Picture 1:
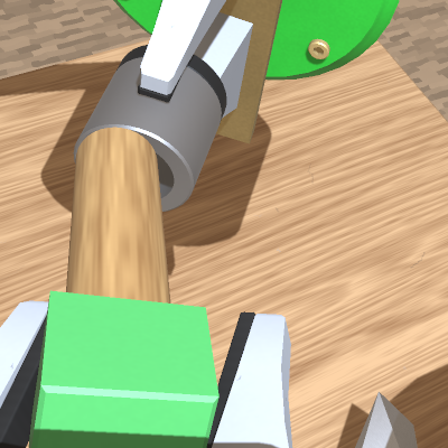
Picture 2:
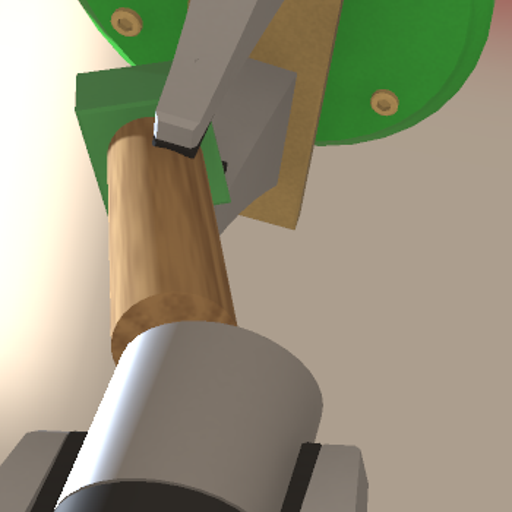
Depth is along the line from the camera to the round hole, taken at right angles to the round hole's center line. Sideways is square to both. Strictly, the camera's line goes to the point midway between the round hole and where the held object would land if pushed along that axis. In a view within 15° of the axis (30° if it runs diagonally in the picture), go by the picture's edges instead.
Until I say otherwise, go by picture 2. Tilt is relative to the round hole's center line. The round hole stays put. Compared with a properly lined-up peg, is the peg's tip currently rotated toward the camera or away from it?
The tip is rotated 24° toward the camera.

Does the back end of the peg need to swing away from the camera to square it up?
No

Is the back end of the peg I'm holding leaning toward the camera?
No.

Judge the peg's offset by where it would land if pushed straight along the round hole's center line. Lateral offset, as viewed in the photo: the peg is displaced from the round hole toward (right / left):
Left

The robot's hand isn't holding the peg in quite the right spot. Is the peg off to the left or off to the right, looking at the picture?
It's off to the left.

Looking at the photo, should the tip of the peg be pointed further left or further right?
It should be pointed further left.
